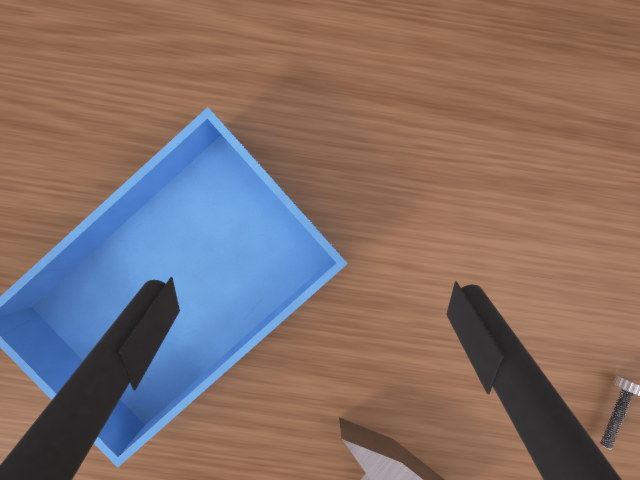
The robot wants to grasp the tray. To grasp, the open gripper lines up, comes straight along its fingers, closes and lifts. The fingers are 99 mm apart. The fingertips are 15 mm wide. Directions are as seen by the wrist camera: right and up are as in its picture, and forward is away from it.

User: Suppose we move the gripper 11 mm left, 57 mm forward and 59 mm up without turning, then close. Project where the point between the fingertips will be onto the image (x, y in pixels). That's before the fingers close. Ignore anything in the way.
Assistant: (294, 167)

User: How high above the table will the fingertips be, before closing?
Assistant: 19 mm

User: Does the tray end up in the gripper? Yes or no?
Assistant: Yes

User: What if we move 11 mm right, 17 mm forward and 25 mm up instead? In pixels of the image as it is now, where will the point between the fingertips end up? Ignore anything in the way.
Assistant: (340, 228)

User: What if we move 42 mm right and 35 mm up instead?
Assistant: (431, 200)
